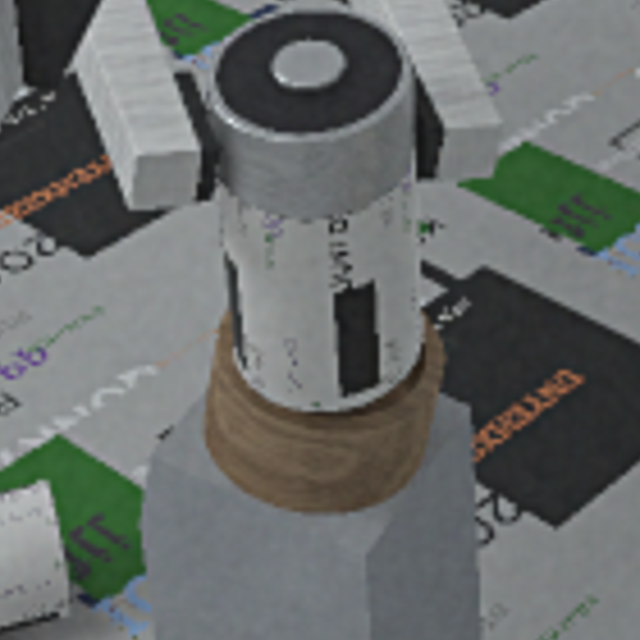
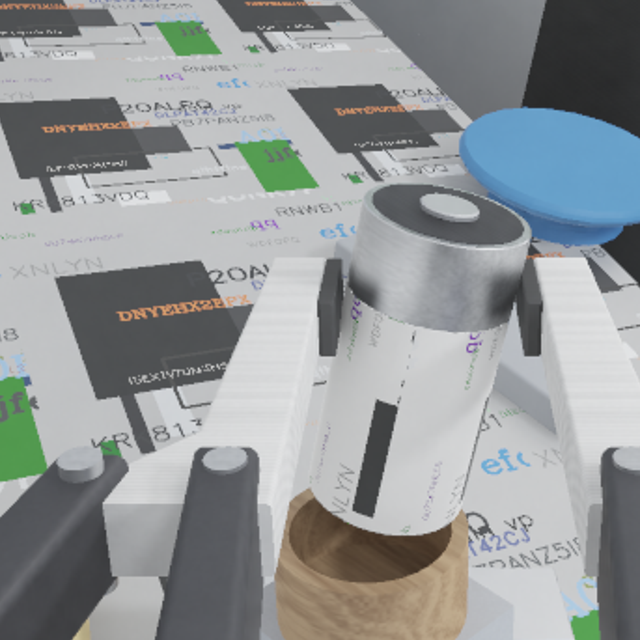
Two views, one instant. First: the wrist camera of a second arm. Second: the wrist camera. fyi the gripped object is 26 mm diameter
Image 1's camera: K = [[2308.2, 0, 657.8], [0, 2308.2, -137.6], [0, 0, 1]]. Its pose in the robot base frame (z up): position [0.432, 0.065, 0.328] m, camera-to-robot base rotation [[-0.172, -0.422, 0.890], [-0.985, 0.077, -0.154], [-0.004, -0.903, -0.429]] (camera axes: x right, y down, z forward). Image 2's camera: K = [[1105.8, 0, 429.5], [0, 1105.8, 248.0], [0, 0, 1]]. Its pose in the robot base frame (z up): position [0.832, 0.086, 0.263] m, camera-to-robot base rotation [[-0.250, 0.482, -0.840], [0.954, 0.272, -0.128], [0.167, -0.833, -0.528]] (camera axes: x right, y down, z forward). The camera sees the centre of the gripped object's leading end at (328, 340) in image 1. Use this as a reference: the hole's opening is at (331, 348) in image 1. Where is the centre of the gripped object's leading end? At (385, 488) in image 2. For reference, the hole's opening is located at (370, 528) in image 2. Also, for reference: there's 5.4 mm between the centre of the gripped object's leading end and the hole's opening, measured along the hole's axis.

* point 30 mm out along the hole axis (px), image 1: (363, 184)
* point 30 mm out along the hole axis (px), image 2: (366, 369)
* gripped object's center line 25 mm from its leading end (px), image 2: (415, 357)
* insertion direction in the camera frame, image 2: [0.00, 0.92, 0.39]
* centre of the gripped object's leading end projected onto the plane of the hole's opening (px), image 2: (385, 514)
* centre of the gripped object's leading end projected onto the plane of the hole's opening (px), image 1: (323, 369)

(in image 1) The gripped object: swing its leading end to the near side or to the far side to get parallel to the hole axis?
near side

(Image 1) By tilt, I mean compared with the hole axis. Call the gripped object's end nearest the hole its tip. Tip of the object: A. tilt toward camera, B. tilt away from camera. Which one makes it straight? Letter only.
A

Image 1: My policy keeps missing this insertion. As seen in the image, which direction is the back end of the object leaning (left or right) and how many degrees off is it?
Left, 10.3 degrees

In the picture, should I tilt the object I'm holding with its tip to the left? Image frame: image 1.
Yes

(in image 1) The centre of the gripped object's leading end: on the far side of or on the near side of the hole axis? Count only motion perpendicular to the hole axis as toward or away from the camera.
near side

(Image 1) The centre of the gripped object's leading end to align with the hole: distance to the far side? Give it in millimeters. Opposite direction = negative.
4.4

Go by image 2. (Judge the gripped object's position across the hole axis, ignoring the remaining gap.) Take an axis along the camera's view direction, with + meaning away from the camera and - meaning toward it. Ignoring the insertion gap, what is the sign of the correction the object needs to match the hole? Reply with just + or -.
-

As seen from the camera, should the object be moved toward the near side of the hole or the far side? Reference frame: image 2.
near
